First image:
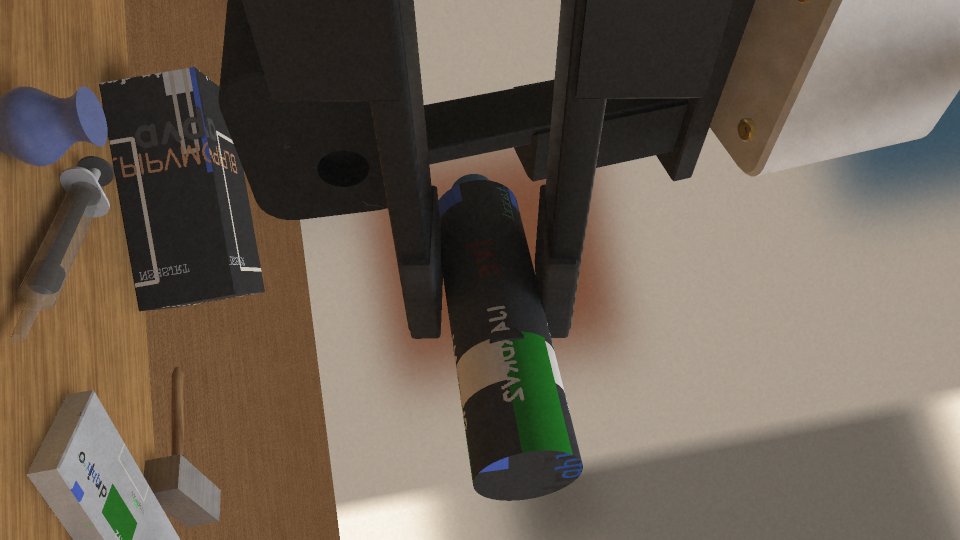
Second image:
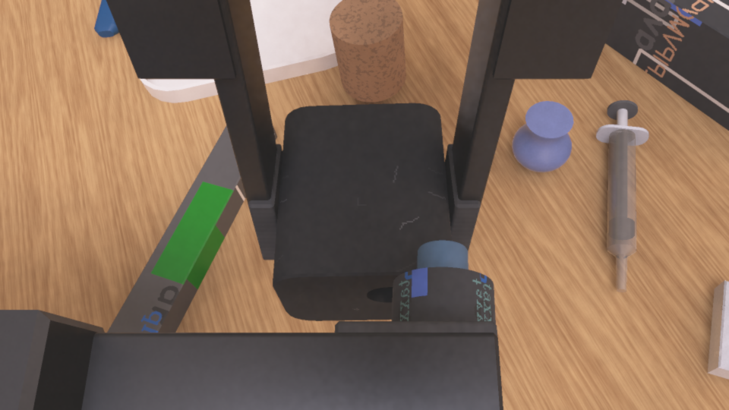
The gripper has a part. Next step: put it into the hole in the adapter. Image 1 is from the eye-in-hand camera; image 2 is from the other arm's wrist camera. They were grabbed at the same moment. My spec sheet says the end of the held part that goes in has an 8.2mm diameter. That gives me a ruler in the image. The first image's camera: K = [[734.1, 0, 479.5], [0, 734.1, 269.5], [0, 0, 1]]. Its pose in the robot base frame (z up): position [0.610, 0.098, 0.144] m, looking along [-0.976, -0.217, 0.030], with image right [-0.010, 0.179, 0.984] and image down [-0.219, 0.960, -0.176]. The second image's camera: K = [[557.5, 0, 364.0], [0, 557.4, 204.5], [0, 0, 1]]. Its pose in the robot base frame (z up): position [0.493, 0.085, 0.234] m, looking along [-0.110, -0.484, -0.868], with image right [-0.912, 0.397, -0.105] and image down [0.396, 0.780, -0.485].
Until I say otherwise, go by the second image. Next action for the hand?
Swing the part's rear end 4° right, pivoting on its tip. Move the part 1.0 cm left and 2.3 cm farther from the camera. Then guide it straight in.

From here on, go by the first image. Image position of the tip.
(471, 188)

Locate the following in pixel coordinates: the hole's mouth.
(343, 169)

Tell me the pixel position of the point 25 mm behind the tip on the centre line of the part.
(491, 288)

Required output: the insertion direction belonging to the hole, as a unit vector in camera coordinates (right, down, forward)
[-0.15, -0.80, 0.59]

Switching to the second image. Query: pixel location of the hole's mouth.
(389, 295)

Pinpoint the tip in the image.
(442, 250)

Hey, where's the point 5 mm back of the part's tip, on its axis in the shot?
(442, 279)

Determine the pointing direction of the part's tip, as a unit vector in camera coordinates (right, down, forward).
[0.06, -0.88, 0.47]

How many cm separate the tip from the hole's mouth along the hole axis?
0.1 cm

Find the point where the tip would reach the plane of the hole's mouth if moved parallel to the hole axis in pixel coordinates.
(442, 246)

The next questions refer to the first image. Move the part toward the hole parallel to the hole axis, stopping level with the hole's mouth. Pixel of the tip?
(471, 186)
